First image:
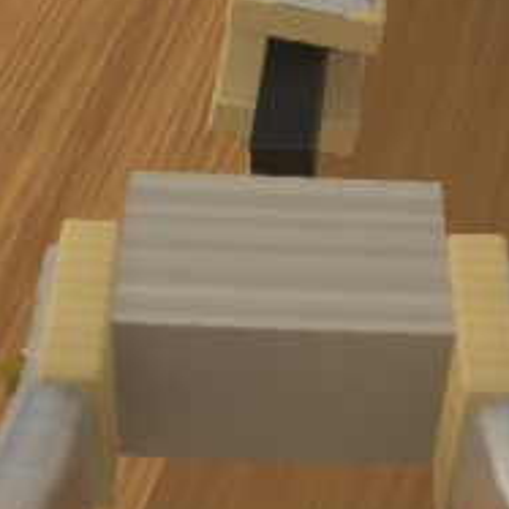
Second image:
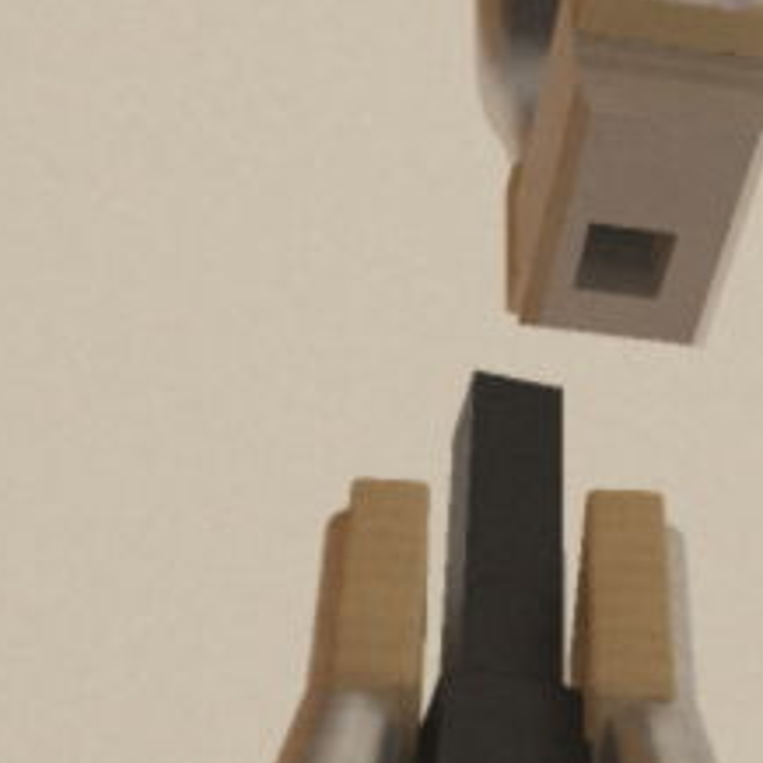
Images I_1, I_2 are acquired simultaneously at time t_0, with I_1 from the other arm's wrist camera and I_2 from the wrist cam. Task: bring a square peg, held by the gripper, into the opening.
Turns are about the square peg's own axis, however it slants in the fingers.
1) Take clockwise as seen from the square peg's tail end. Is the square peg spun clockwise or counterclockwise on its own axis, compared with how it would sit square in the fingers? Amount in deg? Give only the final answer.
Clockwise, 12°
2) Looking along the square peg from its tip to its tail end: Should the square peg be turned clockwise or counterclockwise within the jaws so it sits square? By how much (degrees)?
Clockwise, 12°
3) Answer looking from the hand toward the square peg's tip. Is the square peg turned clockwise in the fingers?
Yes
